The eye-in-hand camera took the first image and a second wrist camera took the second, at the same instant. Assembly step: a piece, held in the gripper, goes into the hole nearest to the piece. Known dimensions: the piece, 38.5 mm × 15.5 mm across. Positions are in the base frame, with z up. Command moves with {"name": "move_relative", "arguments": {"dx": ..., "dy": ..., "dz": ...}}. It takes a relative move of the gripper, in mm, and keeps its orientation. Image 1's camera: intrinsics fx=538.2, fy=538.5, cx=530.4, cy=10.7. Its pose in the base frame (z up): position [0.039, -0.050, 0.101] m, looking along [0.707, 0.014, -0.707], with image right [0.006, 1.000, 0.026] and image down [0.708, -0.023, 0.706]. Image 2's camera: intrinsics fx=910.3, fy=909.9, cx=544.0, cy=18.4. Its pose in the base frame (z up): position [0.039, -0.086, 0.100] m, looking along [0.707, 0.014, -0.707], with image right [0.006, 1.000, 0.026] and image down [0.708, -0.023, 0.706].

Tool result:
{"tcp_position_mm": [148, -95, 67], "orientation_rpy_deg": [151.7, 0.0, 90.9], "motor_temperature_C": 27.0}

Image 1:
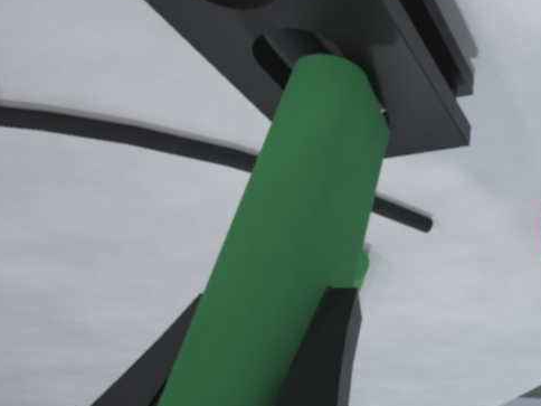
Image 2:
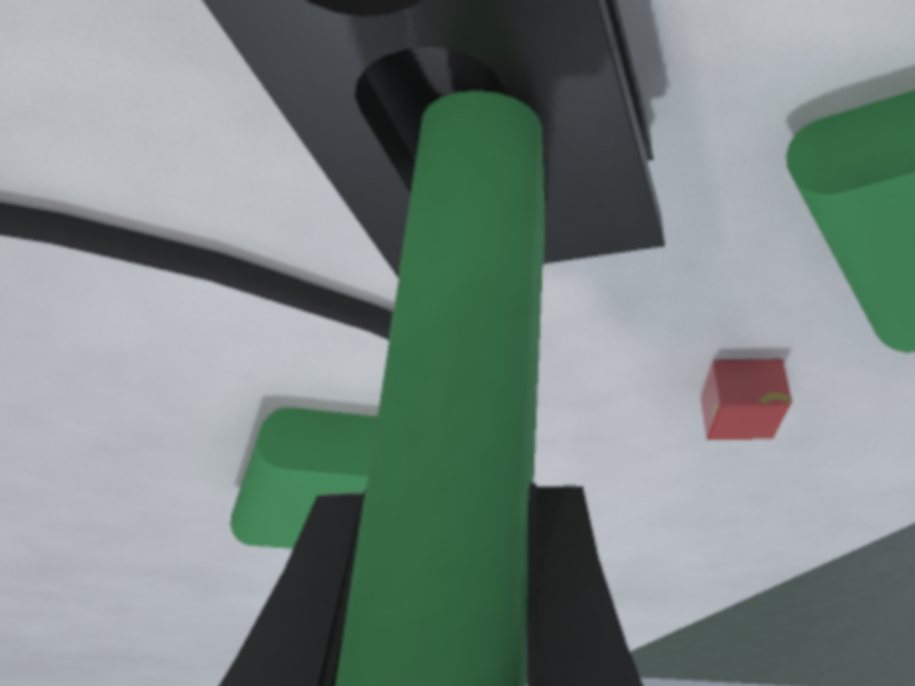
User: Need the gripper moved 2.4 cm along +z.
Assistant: {"name": "move_relative", "arguments": {"dx": 0, "dy": 0, "dz": 24}}

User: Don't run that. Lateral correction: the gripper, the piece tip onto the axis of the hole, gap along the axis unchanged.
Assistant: {"name": "move_relative", "arguments": {"dx": -4, "dy": -4, "dz": 0}}
